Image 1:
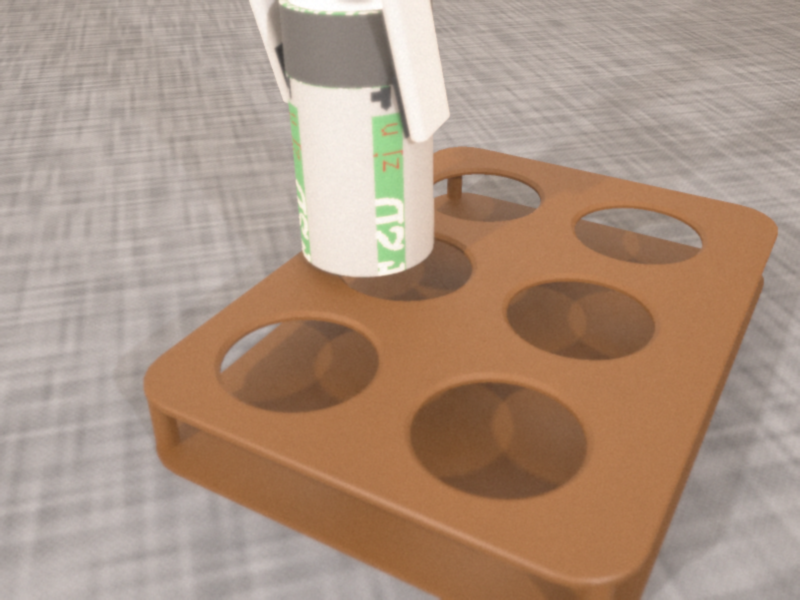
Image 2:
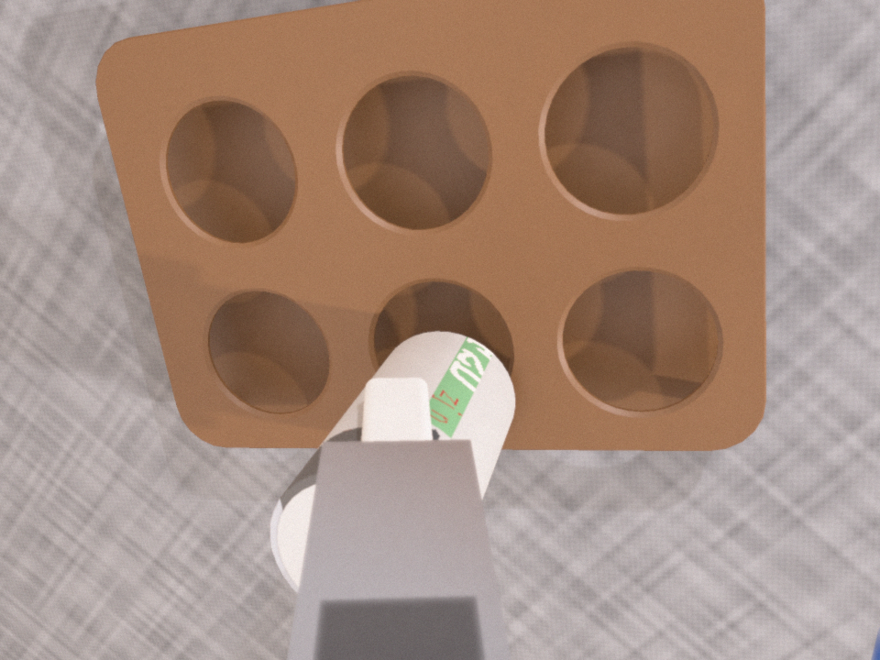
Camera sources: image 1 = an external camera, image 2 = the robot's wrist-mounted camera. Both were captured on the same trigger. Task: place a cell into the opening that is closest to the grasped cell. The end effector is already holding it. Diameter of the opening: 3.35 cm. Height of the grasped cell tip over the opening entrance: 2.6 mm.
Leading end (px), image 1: [368, 245]
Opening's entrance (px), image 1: [405, 262]
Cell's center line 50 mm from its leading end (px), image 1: [358, 45]
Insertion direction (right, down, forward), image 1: [0.00, 0.84, 0.55]
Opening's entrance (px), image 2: [439, 350]
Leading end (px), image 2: [446, 395]
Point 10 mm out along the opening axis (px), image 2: [428, 366]
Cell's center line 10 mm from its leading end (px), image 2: [435, 415]
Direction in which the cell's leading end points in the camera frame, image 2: [0.26, -0.38, 0.89]
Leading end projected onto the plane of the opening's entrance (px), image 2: [449, 390]
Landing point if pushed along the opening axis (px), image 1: [368, 253]
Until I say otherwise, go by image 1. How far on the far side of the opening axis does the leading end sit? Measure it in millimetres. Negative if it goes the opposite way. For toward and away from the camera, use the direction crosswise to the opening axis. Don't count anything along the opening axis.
4.4
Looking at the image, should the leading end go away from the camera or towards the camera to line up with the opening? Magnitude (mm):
Towards, 4.4 mm
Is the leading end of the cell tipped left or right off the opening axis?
Right
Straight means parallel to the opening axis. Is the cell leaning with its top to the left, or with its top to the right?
Top to the left
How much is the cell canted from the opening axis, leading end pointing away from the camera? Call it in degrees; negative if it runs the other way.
-1.3
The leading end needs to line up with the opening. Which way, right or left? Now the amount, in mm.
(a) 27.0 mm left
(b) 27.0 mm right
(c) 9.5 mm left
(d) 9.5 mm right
d
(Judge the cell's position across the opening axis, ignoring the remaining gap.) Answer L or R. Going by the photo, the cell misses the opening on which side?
L
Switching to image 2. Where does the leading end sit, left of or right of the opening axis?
Right
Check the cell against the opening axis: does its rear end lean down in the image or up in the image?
Down
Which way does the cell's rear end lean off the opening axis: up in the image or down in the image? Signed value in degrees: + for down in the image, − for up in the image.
2.0
